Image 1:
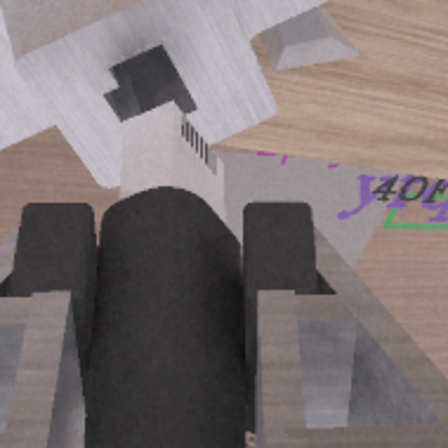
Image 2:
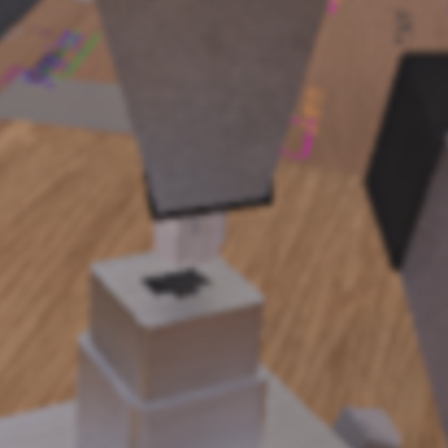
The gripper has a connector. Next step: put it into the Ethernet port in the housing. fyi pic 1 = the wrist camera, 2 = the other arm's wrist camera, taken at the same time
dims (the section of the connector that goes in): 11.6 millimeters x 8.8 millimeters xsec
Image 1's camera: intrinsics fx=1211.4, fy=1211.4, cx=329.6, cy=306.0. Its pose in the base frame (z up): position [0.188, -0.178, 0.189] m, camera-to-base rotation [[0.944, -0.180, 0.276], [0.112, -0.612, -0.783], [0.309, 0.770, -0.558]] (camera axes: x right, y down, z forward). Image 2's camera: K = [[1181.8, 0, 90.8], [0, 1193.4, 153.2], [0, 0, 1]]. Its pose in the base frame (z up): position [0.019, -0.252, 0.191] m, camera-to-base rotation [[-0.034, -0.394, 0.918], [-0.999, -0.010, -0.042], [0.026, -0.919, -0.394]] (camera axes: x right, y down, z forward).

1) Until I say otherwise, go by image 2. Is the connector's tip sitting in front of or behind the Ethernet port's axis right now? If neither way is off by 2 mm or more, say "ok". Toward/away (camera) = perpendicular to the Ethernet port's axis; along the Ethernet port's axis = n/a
ok
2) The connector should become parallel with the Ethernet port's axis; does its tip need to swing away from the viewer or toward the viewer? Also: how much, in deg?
toward, 15 deg
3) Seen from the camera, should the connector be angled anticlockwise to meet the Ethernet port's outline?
No
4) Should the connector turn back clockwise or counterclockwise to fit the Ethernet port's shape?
clockwise
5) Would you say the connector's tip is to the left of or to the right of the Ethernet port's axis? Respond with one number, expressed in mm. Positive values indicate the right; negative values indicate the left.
2.0
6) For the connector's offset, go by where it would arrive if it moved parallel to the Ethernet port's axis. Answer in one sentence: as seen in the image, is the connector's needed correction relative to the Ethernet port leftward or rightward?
Its needed correction is leftward.
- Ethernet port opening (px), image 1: (154, 89)
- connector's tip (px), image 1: (175, 142)
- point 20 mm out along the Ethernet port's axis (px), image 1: (195, 210)
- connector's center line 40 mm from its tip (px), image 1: (168, 425)
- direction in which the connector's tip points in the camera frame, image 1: [-0.06, -0.78, 0.63]
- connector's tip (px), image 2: (189, 246)
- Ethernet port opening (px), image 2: (175, 281)
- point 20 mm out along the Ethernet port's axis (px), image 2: (181, 184)
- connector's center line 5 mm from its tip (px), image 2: (190, 225)
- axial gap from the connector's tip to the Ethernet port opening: 7.1 mm
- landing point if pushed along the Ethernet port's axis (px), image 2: (186, 279)
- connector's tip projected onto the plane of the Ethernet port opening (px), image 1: (161, 101)
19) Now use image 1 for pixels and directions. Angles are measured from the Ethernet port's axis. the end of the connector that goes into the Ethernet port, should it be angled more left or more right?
left
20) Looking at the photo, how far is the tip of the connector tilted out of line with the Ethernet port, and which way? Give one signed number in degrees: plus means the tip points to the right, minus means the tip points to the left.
14°
